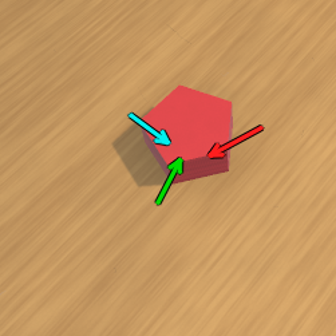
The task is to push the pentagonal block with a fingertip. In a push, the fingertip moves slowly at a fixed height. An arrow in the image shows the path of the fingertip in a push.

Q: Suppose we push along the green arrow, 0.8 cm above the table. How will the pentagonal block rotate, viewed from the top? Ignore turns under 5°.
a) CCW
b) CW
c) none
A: c
